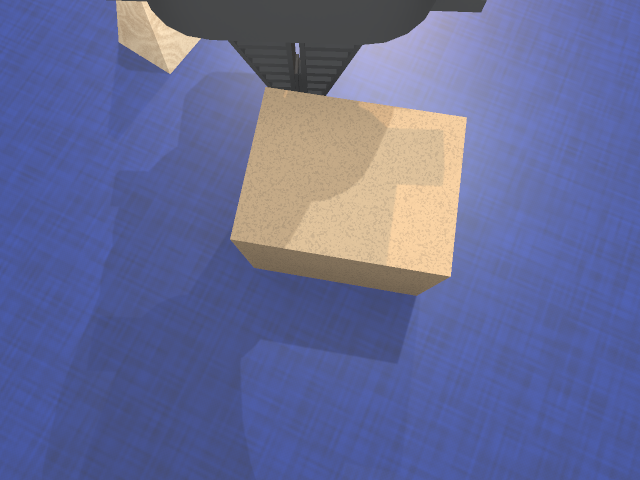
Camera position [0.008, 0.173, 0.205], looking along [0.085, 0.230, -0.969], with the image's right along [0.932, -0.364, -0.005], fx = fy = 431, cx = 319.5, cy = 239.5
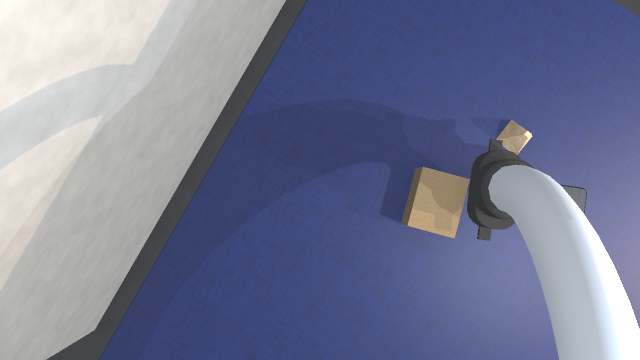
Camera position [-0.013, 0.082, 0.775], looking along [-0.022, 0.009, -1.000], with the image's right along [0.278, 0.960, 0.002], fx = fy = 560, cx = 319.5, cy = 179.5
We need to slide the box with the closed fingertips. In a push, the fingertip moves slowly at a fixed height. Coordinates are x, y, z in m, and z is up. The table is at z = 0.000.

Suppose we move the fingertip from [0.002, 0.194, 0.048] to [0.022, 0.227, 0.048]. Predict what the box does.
It slides, and turns clockwise by about 15° (seen from above).

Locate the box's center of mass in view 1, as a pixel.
[348, 201]
